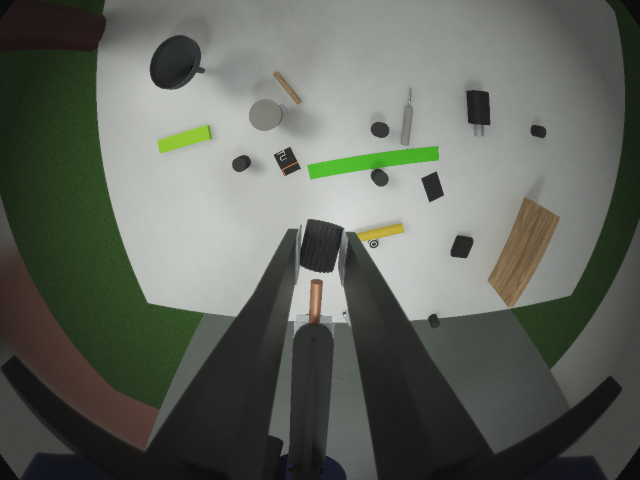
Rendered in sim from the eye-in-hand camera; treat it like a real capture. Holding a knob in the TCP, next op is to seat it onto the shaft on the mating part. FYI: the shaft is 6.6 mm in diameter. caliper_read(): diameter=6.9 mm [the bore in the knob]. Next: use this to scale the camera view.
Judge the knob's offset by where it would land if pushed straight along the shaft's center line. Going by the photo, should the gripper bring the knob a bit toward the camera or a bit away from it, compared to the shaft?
A bit toward the camera, 2.3 mm.
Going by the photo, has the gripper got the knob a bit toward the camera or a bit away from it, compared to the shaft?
A bit away from the camera, 2.3 mm.
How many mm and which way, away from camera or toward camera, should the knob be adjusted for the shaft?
2.3 mm toward the camera.
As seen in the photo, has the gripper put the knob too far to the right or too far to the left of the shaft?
It has put it too far to the left.
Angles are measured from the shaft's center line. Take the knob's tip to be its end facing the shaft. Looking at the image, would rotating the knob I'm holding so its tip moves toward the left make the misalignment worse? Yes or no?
Yes
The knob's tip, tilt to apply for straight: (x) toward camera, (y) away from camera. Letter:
y
